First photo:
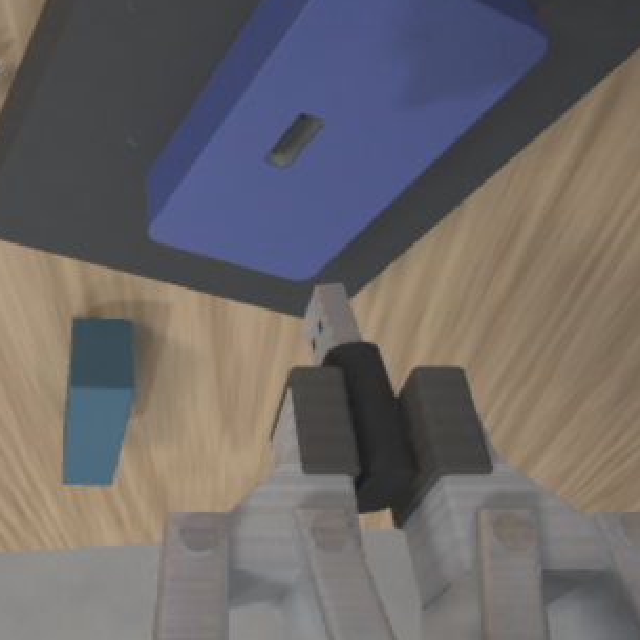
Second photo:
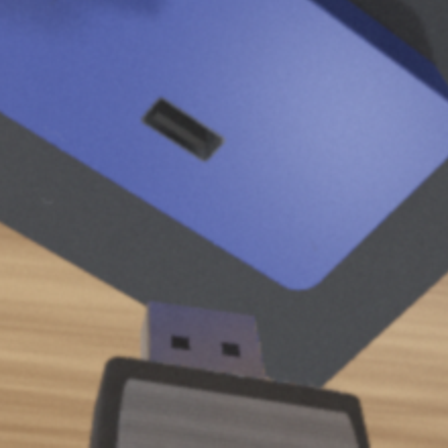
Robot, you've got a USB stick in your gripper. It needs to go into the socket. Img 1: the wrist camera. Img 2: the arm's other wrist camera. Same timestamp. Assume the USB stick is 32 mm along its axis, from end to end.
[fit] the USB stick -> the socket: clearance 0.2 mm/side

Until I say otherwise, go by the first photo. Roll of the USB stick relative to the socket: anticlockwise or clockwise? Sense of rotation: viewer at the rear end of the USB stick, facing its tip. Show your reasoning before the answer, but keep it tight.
Across its tip, its midline runs from (307, 306) to (335, 303)
Matched to the socket, that would run from (310, 302) to (332, 306)
So it's rolled about 25° anticlockwise
Answer: Anticlockwise
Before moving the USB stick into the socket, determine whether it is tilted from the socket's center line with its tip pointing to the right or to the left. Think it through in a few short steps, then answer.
Tip at (321, 304)
30 mm back along its center line: (377, 481)
If it were straight, that would be at (359, 481)
The difference has a component of 17.9 px to the right
At about 7.44 px/mm, that's 17.9 / 7.44 = 2.4 mm
Its rear end leans asin(2.4 / 30) = 5° that way, so its tip points to the left
Answer: Left
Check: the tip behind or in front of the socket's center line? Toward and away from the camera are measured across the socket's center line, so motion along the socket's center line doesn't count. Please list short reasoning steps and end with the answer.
The first photo: tip at (321, 304), socket at (293, 141)
The second photo: tip at (197, 324), socket at (183, 130)
Let g be the gap along the axis, d the offset away from the first photo's camera, and s the offset to the right in the first photo
s ≈ -1.3 mm
In the first photo it looks 26.3 mm out along the axis: 0.7 g + 0.72 d = 26.3
In the second photo it looks 1.3 mm across the axis (right is positive): 1.0 d - 0.09 s = 1.3
Solving: g = 36.4 mm, d = 1.2 mm
Answer: Behind
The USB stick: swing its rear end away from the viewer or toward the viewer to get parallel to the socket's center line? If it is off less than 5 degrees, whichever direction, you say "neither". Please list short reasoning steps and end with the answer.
If it were straight, the USB stick would be seen about 56° from end-on
It's seen about 59° from end-on
Its rear end leans 59 - 56 = 3° away from the viewer, so its tip points toward the viewer
Answer: neither
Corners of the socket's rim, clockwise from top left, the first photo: (301, 113), (324, 122), (285, 167), (264, 160)
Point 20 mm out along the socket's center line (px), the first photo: (311, 221)
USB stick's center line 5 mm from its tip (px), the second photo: (200, 358)
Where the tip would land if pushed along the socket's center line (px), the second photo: (192, 136)
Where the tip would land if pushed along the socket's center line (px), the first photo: (287, 147)
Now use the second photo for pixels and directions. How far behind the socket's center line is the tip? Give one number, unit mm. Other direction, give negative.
1.1
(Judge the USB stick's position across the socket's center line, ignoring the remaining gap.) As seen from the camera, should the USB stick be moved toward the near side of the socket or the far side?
near
